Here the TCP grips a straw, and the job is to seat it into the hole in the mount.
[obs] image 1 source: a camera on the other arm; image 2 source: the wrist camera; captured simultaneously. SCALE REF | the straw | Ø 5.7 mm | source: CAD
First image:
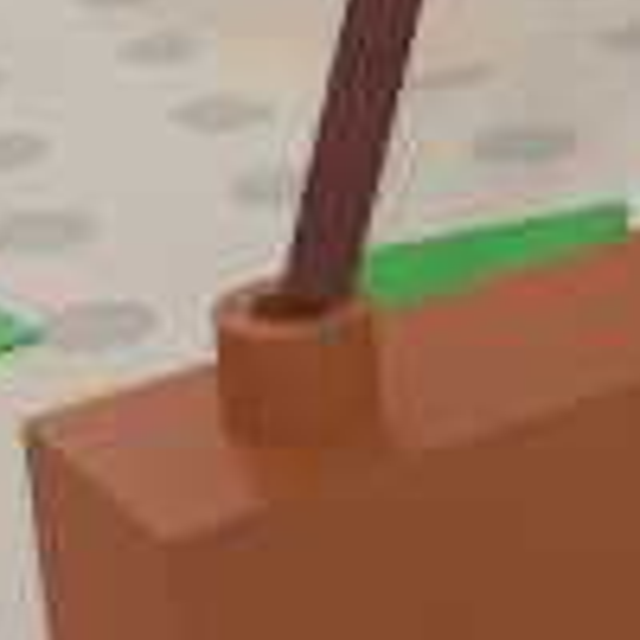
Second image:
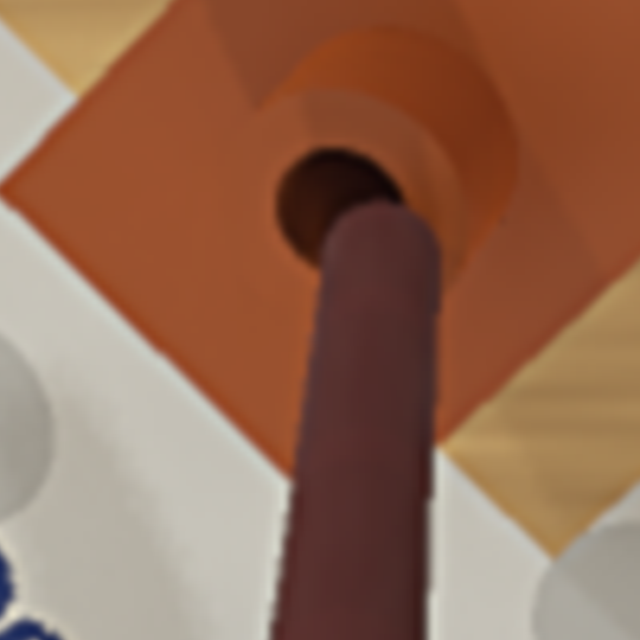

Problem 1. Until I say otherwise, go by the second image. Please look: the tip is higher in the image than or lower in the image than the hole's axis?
Lower
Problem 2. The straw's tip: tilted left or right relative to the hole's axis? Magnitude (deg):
15° left
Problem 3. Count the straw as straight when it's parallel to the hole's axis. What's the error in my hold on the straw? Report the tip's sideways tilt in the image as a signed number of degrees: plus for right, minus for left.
-15°
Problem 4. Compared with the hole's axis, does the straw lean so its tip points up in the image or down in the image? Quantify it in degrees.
7° down
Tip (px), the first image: [317, 290]
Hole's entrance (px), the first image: [292, 305]
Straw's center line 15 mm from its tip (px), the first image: [358, 111]
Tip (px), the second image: [382, 259]
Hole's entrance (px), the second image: [341, 213]
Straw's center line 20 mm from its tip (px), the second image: [370, 388]
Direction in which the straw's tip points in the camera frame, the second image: [0.04, -0.18, 0.98]
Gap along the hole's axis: 2.0 mm
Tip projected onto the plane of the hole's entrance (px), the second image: [394, 243]
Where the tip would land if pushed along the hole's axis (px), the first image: [319, 314]
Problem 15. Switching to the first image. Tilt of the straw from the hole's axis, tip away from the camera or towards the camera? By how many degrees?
1° towards
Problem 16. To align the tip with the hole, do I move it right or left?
Left
